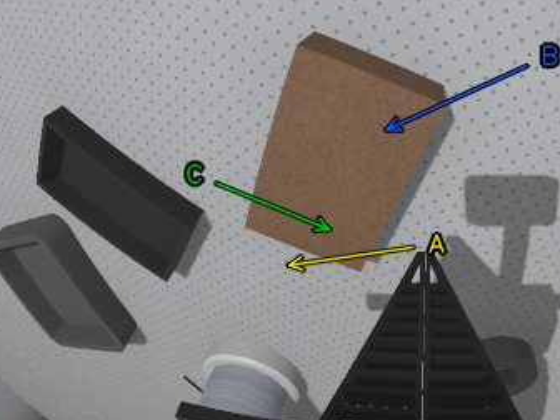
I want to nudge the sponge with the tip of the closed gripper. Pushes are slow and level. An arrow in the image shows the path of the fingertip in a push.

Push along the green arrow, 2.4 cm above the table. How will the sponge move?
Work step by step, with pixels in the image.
The push goes from (216, 183) to (328, 229).
In the image, it goes mostly right.
The center of mass is at (337, 159). Projected to the push's height, it's at (333, 168).
The push's line passes below the center of mass.
Pushing right, below the center of mass, turns it counterclockwise.
Answer: It slides, and turns counterclockwise by about 35° (seen from above).
